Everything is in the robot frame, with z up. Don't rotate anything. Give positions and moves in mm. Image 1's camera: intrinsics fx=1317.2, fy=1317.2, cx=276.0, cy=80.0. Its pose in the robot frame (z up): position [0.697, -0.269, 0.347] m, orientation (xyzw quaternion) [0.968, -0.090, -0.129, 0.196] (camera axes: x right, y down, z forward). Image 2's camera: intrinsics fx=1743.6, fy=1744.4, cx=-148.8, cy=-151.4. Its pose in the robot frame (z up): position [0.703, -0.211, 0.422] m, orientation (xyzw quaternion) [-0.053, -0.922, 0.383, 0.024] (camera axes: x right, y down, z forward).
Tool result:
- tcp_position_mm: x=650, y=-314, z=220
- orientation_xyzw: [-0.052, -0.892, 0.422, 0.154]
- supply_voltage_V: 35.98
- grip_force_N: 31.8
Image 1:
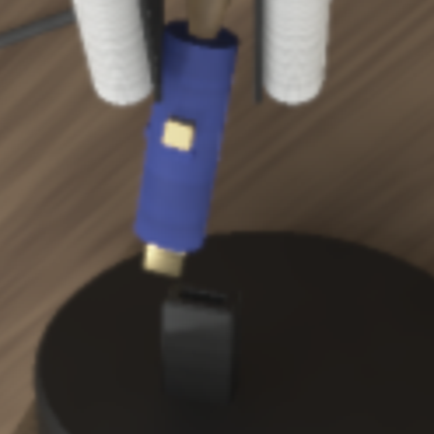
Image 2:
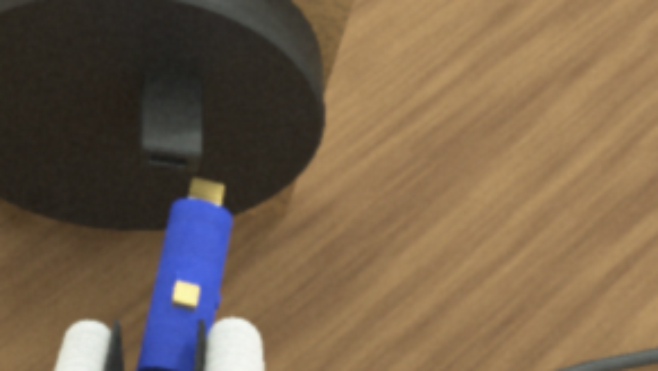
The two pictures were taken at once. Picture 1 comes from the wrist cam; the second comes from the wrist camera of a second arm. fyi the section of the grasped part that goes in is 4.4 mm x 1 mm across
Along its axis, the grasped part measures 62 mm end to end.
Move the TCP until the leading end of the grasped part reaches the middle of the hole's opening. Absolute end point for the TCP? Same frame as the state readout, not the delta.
x=655, y=-316, z=223
